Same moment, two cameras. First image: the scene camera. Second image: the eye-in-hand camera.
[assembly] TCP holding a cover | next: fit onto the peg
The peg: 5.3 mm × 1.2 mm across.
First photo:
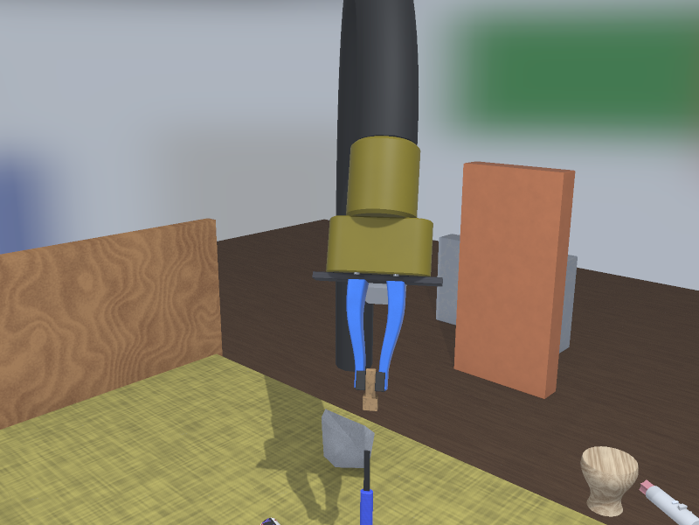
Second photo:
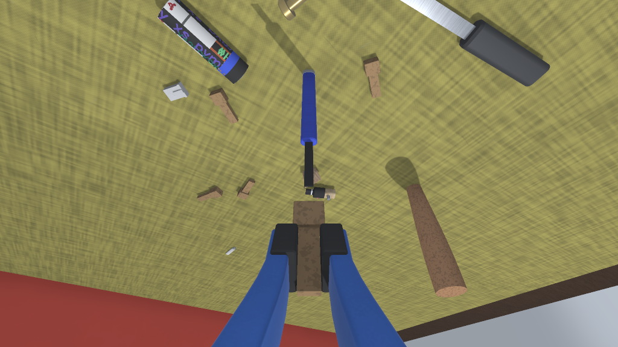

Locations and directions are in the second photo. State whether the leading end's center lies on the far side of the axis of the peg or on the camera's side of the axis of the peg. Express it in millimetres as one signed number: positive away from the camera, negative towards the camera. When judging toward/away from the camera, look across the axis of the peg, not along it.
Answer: -19.6
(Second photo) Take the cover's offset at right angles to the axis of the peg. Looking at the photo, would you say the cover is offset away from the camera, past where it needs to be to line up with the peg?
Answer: No
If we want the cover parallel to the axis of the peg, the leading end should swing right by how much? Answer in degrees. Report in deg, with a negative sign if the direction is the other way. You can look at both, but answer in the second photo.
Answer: 0
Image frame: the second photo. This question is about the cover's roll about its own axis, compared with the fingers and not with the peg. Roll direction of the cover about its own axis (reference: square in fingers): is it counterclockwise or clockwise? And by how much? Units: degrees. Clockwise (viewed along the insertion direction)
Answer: 0 degrees
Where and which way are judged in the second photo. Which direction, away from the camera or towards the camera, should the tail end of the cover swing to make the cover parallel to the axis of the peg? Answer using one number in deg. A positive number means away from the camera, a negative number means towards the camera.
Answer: 0
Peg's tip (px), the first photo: x=367, y=450
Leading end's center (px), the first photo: x=370, y=408
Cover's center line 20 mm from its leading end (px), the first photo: x=370, y=387
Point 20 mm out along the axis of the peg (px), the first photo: x=367, y=429
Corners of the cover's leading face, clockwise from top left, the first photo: x=363, y=405, x=378, y=406, x=377, y=411, x=362, y=410
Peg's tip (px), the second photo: x=308, y=186
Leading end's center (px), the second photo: x=308, y=206
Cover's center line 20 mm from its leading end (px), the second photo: x=308, y=249
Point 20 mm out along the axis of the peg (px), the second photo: x=308, y=216
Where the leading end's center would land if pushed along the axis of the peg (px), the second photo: x=308, y=160
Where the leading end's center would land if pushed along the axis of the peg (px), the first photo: x=370, y=438
